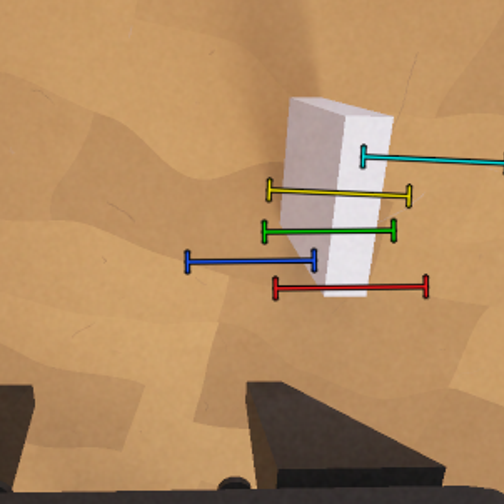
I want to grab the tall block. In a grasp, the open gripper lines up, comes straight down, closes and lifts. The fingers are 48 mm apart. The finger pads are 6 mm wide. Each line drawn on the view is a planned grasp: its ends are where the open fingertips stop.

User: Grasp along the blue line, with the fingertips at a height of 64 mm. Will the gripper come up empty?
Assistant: Yes
